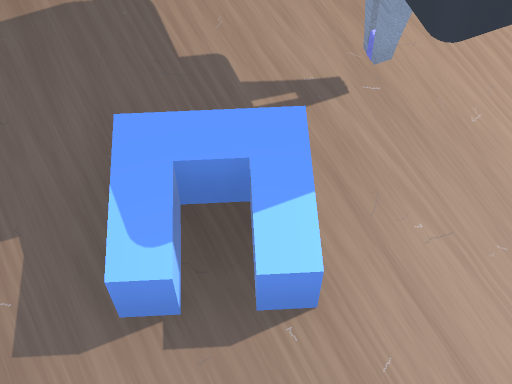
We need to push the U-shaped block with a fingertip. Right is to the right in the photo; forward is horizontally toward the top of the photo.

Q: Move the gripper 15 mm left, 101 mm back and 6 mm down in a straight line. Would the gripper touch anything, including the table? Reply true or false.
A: false
